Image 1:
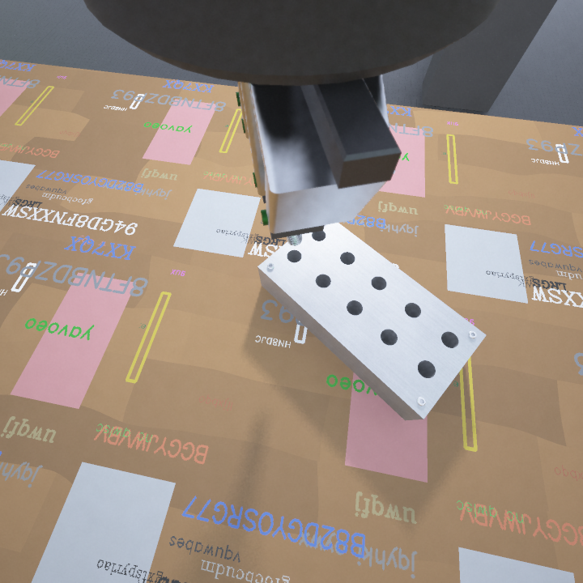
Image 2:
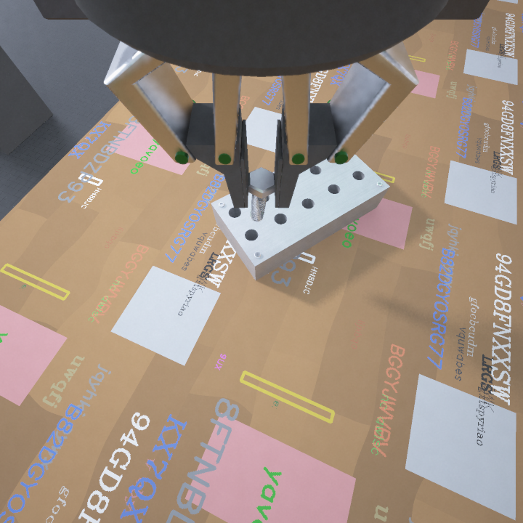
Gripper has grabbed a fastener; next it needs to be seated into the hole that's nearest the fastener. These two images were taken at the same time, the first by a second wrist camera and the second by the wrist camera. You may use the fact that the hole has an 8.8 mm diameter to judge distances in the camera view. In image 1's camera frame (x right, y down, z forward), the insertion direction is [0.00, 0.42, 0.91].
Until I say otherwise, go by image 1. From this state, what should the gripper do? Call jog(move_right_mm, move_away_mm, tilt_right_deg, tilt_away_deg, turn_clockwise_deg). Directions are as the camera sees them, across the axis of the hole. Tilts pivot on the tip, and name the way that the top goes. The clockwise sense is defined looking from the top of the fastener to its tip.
jog(-0.1, 3.9, 4, 6, 0)
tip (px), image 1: (294, 239)
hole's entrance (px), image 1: (294, 256)
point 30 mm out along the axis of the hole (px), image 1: (294, 224)
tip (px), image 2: (256, 216)
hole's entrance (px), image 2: (251, 235)
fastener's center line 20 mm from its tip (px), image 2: (259, 196)
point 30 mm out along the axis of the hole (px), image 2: (249, 207)
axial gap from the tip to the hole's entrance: 22.6 mm
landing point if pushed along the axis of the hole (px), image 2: (257, 236)
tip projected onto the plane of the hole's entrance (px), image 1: (294, 261)
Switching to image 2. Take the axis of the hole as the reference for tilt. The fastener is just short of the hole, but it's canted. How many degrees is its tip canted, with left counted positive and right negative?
+5°
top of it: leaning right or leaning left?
right
